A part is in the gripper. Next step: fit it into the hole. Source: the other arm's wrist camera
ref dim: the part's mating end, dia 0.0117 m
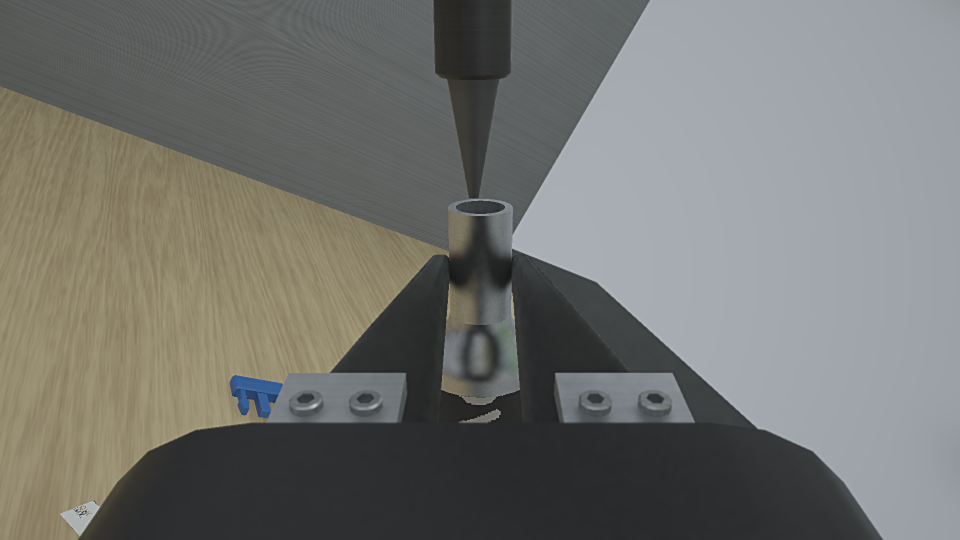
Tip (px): [473, 197]
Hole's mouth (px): [480, 207]
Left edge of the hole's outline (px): [455, 207]
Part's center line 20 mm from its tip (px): [473, 110]
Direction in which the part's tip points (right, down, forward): [0.00, 0.93, 0.36]
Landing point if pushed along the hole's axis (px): [473, 214]
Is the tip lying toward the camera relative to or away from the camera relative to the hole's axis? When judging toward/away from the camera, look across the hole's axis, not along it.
Toward
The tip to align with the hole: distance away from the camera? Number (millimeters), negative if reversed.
6.4
